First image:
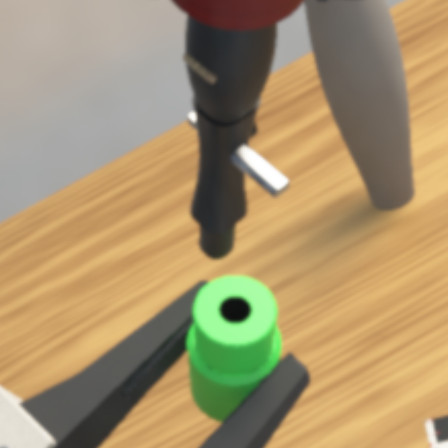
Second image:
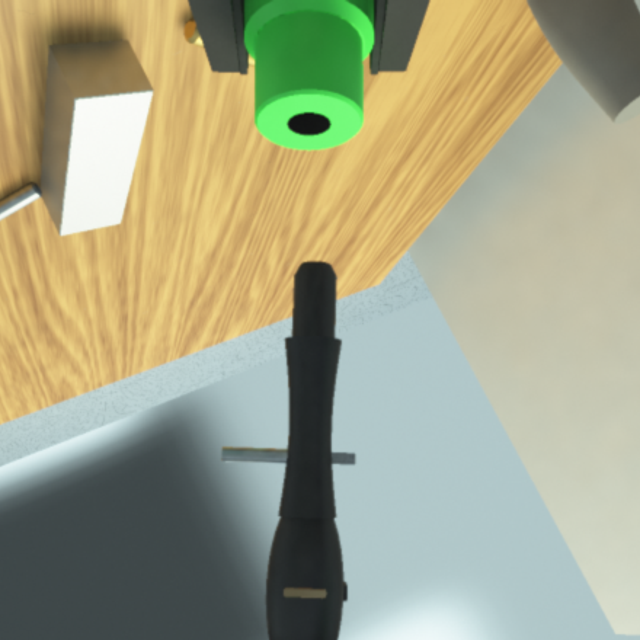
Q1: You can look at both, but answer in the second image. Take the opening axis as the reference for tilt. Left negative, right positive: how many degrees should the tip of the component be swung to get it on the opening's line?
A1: -2°

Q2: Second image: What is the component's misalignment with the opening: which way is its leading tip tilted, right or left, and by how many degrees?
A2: Right, 2 degrees

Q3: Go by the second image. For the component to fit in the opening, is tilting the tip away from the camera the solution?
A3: Yes

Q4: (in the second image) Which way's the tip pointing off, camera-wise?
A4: Toward the camera.

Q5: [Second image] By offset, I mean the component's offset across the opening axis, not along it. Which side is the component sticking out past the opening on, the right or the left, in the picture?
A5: right

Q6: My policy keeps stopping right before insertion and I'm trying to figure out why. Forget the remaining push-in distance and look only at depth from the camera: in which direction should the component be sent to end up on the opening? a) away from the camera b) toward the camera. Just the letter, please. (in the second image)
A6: a
